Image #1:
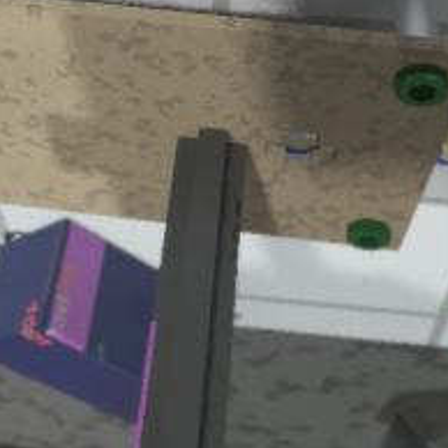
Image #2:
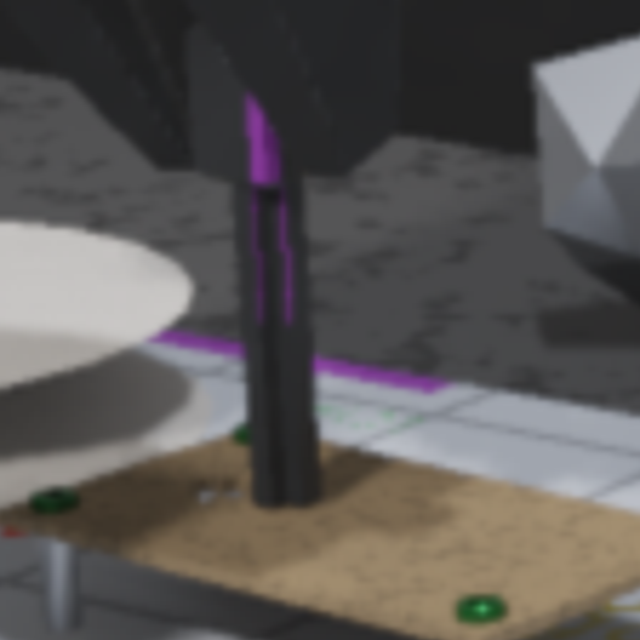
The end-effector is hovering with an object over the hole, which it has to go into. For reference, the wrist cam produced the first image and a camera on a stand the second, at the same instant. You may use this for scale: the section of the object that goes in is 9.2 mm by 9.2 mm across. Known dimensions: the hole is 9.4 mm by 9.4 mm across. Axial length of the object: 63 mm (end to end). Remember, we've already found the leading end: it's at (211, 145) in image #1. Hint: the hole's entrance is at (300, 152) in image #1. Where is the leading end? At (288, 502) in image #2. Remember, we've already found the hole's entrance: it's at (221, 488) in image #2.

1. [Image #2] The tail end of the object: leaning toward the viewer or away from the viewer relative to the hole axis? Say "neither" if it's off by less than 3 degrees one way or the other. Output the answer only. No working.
neither

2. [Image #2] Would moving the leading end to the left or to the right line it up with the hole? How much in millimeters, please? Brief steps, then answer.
Leading end at (288, 502), hole at (221, 488)
Gap along the axis ≈ 0.2 mm
Pushed straight in, it lands at (288, 503)
Its miss has a component of 65.5 px to the right
Scale that way ≈ 7.74 px/mm
Offset = 65.5 / 7.74 = 8.5 mm
=> 8.5 mm left

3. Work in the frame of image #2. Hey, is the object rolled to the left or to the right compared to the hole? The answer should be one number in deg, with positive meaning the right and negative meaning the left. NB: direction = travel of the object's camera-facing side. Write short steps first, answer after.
Across its leading end, its midline runs from (265, 509) to (310, 494)
Matched to the hole, that would run from (265, 509) to (310, 494)
So it's rolled about 0°
=> 0

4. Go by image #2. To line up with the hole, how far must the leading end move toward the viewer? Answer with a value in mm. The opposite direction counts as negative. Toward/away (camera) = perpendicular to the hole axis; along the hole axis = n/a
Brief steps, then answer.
Image #2: leading end at (288, 502), hole at (221, 488)
Image #1: leading end at (211, 145), hole at (300, 152)
Let g be the gap along the axis, d the offset away from image #2's camera, and s the offset to the right in image #2
s ≈ 8.5 mm
In image #2 it looks -2.3 mm out along the axis: 0.96 g + 0.3 d = -2.3
In image #1 it looks -11.8 mm across the axis (right is positive): 0.65 d - 0.76 s = -11.8
Solving: g = 0.2 mm, d = -8.2 mm
=> -8.2

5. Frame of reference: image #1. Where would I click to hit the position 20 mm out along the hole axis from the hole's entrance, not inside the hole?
(297, 299)

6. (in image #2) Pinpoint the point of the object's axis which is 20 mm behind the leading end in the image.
(278, 352)

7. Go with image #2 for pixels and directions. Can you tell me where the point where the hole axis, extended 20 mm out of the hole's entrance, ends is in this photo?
(211, 340)

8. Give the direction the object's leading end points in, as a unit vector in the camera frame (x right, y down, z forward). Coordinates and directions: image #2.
[0.02, 0.94, 0.34]

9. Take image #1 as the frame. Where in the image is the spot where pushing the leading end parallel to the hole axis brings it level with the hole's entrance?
(212, 144)
